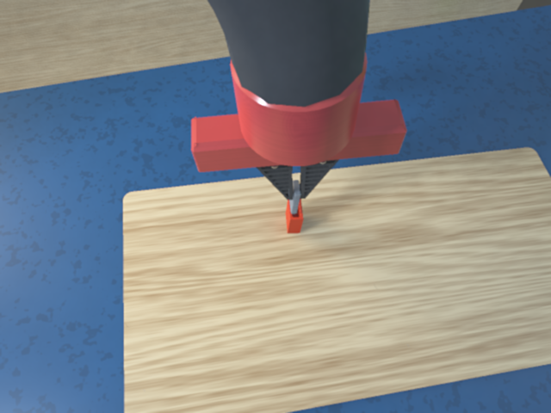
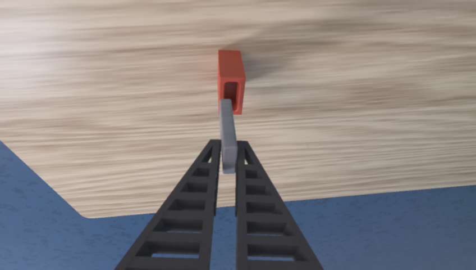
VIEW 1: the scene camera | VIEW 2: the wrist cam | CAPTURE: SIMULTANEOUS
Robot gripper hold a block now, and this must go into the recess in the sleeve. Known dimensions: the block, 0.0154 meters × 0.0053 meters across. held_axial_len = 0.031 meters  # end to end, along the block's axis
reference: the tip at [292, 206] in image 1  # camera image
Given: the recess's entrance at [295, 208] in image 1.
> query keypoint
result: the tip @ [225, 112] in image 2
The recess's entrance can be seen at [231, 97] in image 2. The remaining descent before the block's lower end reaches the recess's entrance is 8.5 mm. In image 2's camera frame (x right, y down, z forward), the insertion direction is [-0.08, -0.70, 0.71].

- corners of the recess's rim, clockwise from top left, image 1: [290, 200], [298, 200], [300, 216], [292, 217]
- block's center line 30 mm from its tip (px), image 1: [296, 188]
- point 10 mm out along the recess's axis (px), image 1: [296, 203]
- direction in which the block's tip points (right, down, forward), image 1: [-0.07, 0.51, 0.86]
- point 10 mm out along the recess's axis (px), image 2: [232, 110]
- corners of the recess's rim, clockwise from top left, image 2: [225, 82], [240, 82], [237, 111], [223, 111]
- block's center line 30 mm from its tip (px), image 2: [229, 159]
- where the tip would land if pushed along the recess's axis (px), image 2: [224, 101]
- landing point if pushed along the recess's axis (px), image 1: [292, 211]

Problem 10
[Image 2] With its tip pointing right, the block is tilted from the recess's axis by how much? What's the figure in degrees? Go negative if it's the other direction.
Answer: -1

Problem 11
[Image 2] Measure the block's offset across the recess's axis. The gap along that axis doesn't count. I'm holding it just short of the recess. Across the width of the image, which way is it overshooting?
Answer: To the left.

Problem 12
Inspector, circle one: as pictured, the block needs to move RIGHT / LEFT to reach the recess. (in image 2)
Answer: Right

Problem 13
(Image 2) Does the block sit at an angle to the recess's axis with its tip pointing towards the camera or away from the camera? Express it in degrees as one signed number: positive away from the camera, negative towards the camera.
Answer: 2

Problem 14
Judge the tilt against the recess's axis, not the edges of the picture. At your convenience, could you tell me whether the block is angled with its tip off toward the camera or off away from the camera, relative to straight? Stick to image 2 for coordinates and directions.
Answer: Away
